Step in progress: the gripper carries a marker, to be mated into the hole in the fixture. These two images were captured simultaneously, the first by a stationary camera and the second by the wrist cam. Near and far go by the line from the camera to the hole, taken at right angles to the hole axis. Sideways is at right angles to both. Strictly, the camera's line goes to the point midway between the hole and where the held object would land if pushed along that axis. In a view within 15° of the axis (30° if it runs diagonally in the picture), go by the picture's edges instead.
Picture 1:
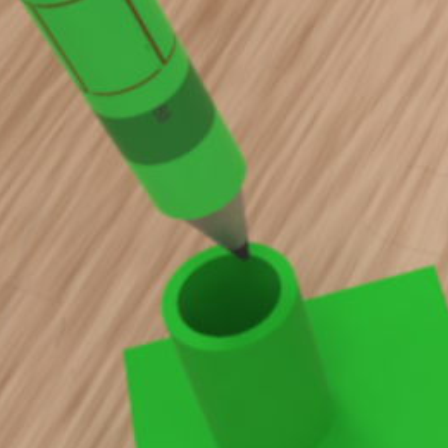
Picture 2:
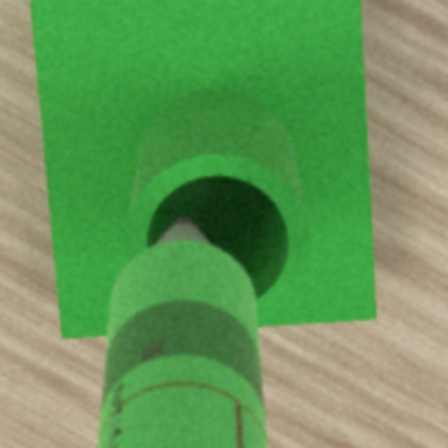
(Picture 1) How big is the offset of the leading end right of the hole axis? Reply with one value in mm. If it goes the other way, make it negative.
5.3

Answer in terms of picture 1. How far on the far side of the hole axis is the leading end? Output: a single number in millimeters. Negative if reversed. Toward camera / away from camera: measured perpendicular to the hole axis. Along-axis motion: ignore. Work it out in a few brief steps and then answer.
Picture 1: leading end at [245, 256], hole at [229, 294]
Picture 2: leading end at [183, 222], hole at [217, 243]
Let g be the gap along the axis, d the offset away from picture 1's camera, and s the offset to the right in picture 1
s ≈ 5.3 mm
In picture 1 it looks 5.8 mm out along the axis: 0.64 g + 0.77 d - 0.01 s = 5.8
In picture 2 it looks -4.8 mm across the axis (right is positive): -0.99 d - 0.15 s = -4.8
Solving: g = 4.3 mm, d = 4.0 mm
Answer: 4.0

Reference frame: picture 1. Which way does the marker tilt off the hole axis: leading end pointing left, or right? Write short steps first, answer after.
Leading end at [245, 256]
50 mm back along its center line: [143, 88]
If it were straight, that would be at [184, 75]
The difference has a component of 42.4 px left
At about 5.99 px/mm, that's 42.4 / 5.99 = 7.1 mm
Its back end leans asin(7.1 / 50) = 8° that way, so its leading end points right
Answer: right
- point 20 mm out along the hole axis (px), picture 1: [205, 229]
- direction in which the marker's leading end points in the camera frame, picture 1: [0.20, 0.62, 0.76]
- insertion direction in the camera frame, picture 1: [0.06, 0.67, 0.74]
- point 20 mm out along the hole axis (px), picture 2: [218, 290]
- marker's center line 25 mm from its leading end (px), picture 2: [183, 306]
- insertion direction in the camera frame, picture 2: [0.03, -0.21, 0.98]
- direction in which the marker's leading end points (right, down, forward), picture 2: [0.01, -0.35, 0.94]
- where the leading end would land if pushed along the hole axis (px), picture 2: [184, 213]
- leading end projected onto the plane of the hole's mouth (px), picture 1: [250, 270]
